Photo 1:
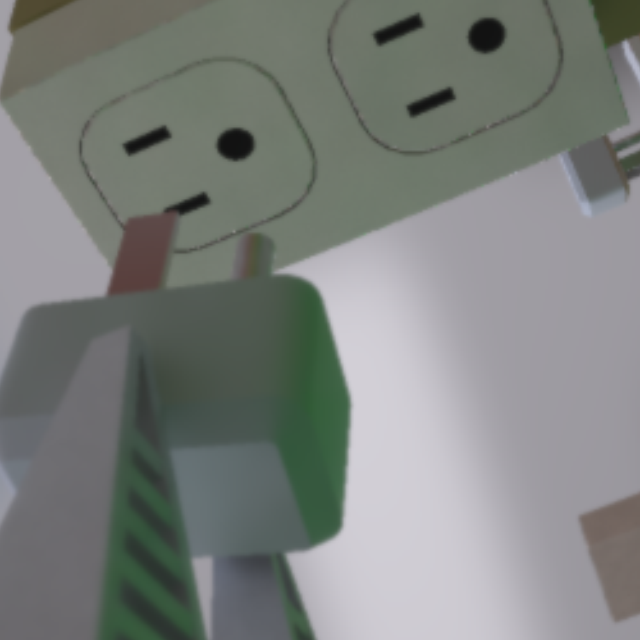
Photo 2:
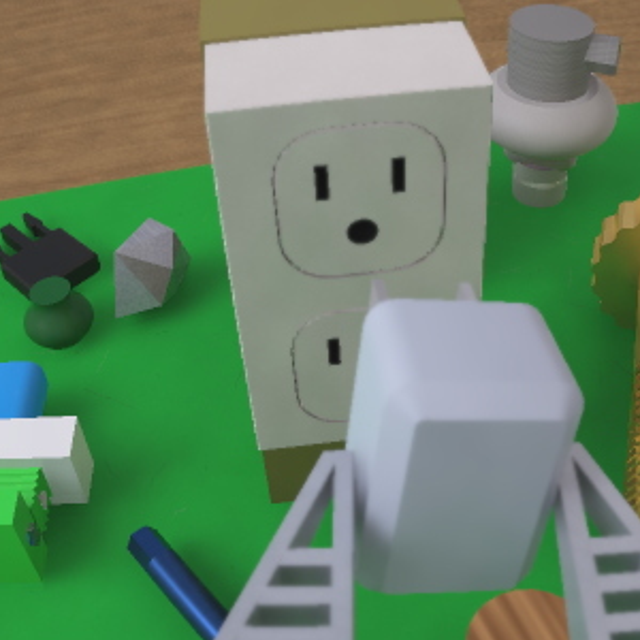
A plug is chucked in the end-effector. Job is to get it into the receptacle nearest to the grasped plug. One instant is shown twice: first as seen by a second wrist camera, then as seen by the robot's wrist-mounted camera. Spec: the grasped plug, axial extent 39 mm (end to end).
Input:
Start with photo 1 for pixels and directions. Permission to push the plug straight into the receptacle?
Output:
Not yet. Tilt the plug's back end 9 degrees right and 4 degrees to the near side, pivoting on its tip. Turn it 10 degrees counterclockwise, as seen from its back end. Shift the plug 0.9 mm left and 4.5 mm to the far side. Then slide it straight in.

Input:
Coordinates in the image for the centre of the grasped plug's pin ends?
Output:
(209, 251)

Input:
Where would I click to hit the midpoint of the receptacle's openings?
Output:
(198, 160)

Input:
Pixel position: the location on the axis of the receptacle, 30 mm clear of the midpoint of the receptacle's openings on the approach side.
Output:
(204, 289)

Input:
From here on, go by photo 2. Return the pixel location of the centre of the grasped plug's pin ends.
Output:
(412, 327)

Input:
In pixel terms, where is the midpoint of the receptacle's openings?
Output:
(361, 204)

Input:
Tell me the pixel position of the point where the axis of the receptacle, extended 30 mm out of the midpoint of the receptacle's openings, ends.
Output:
(389, 326)

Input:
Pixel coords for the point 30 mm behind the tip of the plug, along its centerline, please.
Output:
(454, 461)

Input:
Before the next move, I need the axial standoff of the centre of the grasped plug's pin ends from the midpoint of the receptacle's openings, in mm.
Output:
28.2 mm

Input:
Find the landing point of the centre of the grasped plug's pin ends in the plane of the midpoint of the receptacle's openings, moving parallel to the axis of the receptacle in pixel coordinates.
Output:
(383, 214)

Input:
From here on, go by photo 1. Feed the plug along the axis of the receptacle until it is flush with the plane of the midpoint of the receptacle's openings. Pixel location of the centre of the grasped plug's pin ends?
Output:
(203, 133)

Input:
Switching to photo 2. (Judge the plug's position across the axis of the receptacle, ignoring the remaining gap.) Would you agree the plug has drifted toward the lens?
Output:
No

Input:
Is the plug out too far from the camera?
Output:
Yes

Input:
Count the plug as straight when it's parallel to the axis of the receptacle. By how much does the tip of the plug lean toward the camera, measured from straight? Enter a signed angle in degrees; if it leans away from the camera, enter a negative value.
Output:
-10°

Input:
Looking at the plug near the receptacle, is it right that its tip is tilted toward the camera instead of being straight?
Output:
No
